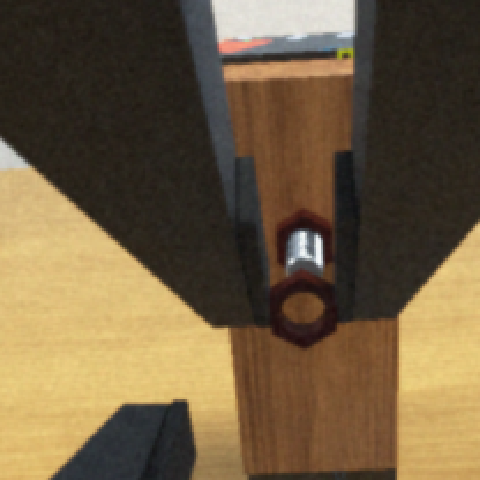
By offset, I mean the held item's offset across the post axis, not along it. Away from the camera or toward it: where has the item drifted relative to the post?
Away from it
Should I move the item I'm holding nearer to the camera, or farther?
I should move it nearer.
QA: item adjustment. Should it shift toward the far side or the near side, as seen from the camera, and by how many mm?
Near side, 1.8 mm
